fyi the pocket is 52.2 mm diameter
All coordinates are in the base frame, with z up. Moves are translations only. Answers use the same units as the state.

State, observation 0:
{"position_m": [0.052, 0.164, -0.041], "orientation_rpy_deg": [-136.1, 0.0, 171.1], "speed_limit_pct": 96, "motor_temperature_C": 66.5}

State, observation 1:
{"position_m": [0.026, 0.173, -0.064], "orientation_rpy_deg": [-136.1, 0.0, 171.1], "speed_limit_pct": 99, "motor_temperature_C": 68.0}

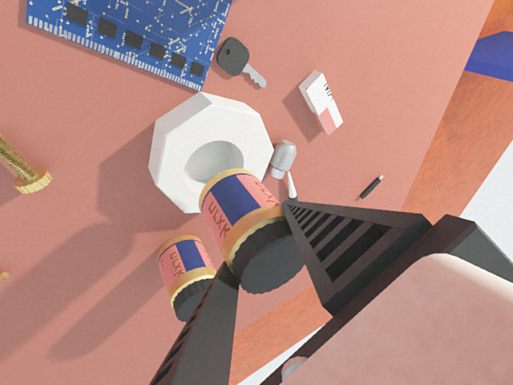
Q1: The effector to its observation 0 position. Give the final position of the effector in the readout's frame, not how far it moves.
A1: [0.052, 0.164, -0.041]
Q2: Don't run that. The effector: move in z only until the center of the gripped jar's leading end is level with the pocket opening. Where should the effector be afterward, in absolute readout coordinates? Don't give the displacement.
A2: [0.026, 0.173, -0.093]
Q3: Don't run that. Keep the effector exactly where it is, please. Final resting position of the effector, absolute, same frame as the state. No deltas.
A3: [0.026, 0.173, -0.064]
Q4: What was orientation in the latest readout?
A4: [-136.1, 0.0, 171.1]
